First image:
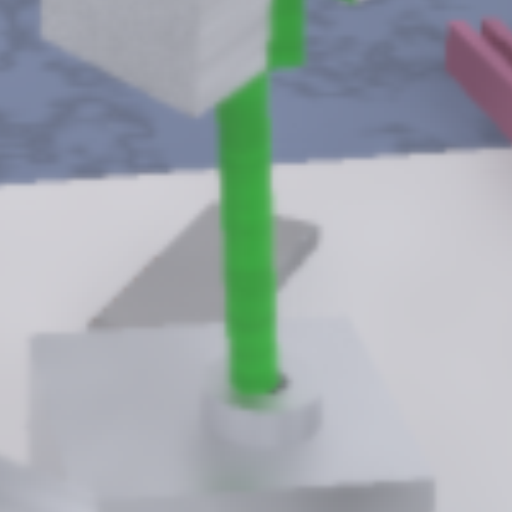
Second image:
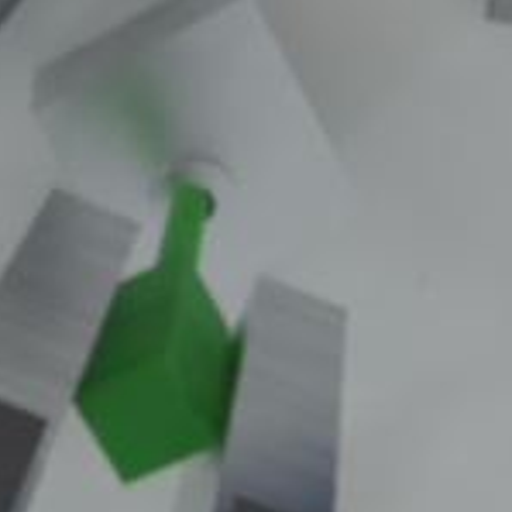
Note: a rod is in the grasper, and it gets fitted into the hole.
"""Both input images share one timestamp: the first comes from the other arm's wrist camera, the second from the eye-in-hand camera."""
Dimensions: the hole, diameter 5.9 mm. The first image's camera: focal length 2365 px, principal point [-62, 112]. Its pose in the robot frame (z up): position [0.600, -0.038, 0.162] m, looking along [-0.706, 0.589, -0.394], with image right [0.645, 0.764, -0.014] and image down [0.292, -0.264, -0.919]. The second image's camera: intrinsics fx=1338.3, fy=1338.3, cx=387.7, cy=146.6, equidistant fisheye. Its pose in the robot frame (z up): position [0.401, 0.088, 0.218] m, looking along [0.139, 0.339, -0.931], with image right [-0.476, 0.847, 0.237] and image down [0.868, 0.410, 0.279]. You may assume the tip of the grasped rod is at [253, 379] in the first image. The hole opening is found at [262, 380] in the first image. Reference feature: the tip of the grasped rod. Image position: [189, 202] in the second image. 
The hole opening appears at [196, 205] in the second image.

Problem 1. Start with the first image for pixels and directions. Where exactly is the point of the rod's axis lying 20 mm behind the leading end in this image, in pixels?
[247, 228]
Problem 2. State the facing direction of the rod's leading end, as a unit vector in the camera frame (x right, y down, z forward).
[0.10, 0.85, 0.51]
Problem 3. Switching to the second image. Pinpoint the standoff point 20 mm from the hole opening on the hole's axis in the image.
[211, 253]
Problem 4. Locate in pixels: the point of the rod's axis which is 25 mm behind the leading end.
[177, 259]
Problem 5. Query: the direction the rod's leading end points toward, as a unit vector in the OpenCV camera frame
[-0.08, -0.25, 0.96]
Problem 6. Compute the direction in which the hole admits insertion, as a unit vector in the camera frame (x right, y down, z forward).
[-0.24, -0.28, 0.93]
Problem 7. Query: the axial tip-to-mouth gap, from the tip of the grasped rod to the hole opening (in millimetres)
0.5 mm
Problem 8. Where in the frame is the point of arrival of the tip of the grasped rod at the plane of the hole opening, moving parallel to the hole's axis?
[189, 201]
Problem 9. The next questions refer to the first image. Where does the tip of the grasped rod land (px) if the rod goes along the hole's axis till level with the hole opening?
[253, 383]
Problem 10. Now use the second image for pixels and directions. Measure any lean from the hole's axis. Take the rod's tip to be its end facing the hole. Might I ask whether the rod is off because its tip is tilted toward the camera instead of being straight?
No
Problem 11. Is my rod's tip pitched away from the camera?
Yes.
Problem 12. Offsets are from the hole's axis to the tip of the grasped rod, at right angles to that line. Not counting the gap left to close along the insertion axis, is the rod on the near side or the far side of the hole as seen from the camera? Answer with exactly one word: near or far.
near
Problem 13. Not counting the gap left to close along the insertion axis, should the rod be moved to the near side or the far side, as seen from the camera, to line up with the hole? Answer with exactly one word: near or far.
far
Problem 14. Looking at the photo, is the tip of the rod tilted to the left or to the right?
To the right.
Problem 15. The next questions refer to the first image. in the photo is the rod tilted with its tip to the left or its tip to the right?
right
